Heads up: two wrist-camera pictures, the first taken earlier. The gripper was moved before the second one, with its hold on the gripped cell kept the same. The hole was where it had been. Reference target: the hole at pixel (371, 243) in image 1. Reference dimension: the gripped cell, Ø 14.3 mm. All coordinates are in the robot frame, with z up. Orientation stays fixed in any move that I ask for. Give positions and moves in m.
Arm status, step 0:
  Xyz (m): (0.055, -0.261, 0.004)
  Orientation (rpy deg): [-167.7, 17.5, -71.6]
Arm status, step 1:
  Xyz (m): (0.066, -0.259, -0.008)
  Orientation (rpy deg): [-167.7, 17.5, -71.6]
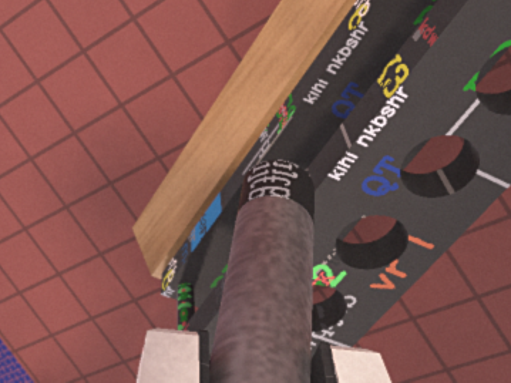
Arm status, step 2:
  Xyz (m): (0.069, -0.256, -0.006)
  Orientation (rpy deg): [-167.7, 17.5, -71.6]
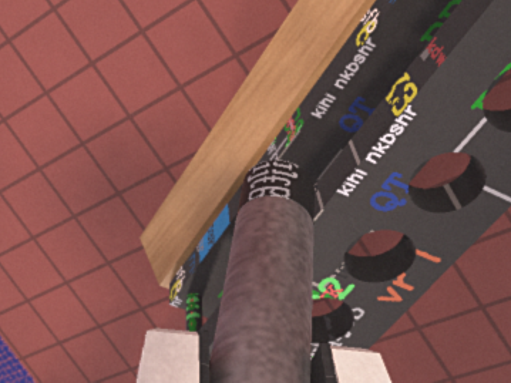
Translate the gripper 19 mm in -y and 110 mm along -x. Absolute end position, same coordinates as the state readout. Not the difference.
(-0.041, -0.275, -0.006)
